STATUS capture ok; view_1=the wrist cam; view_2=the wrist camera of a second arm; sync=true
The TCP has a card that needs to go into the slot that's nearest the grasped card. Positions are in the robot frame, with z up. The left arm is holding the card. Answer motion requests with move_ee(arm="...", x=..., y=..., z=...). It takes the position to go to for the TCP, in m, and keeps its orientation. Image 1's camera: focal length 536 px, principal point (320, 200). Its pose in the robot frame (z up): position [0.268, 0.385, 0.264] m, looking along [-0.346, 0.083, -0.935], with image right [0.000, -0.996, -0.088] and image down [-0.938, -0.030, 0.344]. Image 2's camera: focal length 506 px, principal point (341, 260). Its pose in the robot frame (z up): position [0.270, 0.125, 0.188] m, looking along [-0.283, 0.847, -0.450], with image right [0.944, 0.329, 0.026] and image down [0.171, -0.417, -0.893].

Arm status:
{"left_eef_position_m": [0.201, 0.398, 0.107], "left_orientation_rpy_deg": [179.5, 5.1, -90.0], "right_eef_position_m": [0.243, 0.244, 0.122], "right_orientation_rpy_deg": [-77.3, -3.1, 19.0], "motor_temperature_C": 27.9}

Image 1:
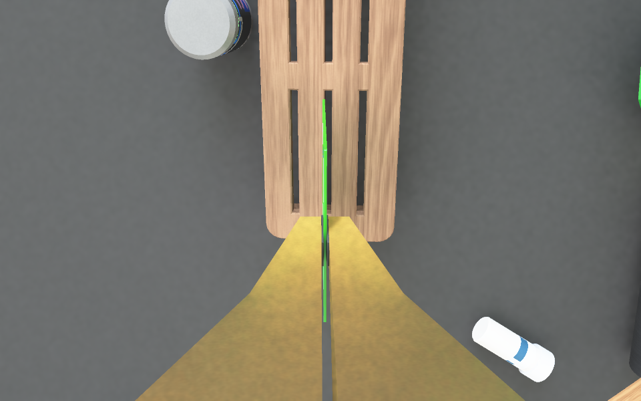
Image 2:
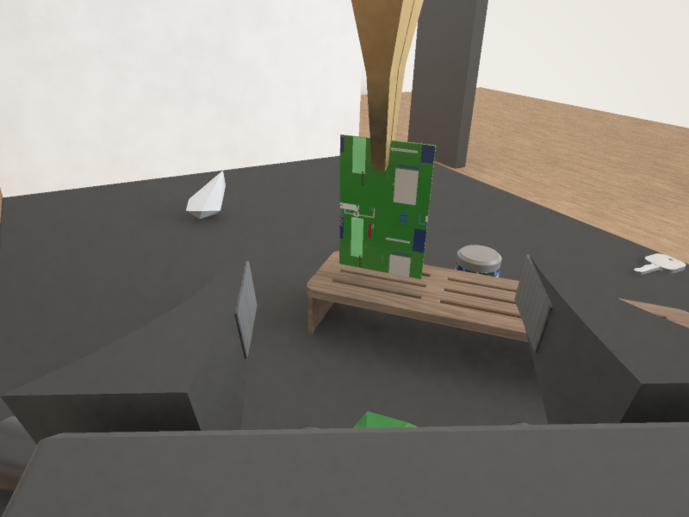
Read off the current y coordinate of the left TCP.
0.398

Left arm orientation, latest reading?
[179.5, 5.1, -90.0]
